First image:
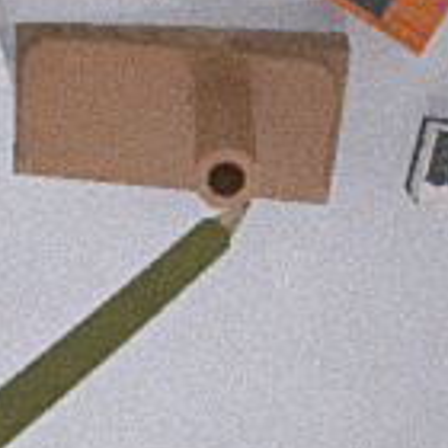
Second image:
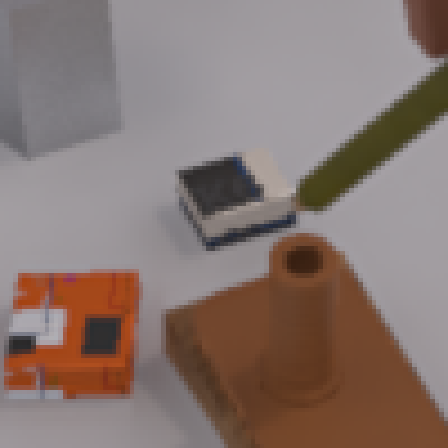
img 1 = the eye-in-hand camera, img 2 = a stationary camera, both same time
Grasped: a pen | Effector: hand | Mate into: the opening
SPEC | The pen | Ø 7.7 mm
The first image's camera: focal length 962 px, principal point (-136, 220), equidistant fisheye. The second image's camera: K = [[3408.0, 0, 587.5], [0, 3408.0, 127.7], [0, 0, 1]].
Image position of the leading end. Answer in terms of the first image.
(249, 203)
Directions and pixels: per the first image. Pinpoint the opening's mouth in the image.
(226, 180)
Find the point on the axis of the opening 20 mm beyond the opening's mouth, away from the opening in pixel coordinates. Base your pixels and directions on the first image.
(227, 226)
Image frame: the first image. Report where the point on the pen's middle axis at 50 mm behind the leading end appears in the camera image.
(101, 333)
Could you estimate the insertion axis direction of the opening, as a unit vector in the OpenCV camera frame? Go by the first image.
[0.31, -0.47, 0.82]
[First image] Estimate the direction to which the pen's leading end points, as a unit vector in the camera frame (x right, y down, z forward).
[0.74, -0.44, 0.51]
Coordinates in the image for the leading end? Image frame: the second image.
(292, 211)
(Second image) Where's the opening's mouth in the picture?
(303, 259)
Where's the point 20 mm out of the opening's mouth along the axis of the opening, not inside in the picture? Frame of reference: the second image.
(305, 194)
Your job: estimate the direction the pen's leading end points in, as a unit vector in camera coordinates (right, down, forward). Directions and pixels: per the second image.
[-0.39, 0.27, 0.88]
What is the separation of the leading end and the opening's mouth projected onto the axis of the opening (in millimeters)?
10.5 mm
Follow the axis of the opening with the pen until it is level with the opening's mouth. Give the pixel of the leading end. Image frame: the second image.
(291, 245)
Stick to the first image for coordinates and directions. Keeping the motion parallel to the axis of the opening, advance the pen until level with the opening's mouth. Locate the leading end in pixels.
(247, 180)
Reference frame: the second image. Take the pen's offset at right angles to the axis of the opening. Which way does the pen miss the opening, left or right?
left
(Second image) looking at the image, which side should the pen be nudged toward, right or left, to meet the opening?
right
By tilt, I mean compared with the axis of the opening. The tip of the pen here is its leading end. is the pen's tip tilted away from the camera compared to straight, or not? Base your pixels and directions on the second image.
yes
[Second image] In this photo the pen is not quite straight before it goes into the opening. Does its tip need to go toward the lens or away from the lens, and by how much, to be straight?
Toward the lens, 25.5°
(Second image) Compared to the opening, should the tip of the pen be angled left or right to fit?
Right.
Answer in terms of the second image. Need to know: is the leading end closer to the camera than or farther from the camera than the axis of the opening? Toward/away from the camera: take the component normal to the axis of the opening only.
Farther
